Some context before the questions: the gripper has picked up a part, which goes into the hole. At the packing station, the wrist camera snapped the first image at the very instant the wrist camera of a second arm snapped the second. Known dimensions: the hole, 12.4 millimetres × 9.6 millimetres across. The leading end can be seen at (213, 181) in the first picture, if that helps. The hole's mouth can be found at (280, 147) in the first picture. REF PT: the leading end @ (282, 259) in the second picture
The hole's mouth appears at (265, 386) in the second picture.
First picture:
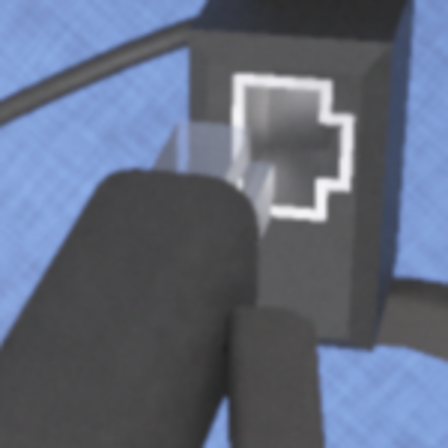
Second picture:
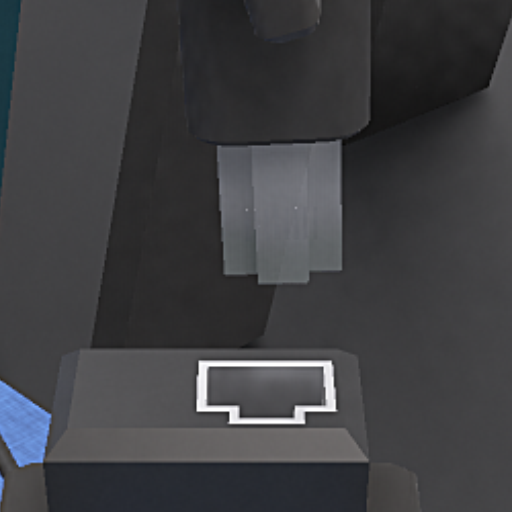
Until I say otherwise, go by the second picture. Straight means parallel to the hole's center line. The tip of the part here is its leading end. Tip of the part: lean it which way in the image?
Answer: Left
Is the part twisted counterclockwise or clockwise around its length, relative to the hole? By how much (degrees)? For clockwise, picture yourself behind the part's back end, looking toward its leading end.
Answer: 0°
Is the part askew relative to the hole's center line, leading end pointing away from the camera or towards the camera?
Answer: towards
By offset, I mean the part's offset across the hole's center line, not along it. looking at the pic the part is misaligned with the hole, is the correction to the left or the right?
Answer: to the left
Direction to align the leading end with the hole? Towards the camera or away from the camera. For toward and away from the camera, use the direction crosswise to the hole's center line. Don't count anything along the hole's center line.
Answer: towards
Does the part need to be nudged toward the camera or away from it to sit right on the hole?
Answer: Toward it
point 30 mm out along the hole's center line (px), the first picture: (222, 284)
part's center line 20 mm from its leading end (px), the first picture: (160, 286)
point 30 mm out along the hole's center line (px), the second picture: (269, 111)
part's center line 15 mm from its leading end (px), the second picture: (277, 115)
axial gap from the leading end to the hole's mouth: 1.27 cm
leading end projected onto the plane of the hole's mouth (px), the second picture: (280, 364)
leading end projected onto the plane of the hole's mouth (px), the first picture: (238, 128)
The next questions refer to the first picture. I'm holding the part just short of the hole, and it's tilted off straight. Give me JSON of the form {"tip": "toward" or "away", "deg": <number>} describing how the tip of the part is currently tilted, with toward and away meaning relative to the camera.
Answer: {"tip": "toward", "deg": 3}
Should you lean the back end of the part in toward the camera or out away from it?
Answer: toward
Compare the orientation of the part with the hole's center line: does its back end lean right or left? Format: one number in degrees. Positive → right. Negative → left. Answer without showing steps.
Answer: -1
